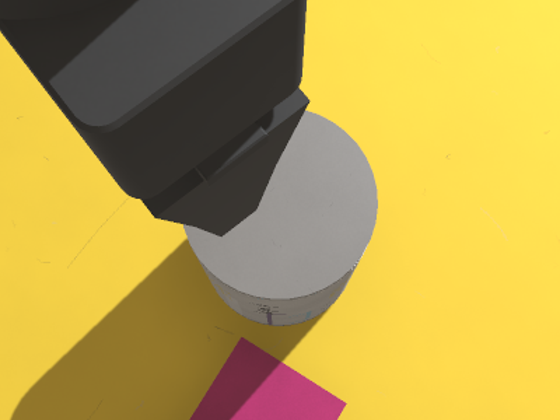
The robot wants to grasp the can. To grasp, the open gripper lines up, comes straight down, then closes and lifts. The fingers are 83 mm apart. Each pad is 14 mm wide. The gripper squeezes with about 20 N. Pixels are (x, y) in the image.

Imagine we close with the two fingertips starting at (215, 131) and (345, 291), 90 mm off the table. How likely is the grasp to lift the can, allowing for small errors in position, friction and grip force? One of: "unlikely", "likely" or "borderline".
likely
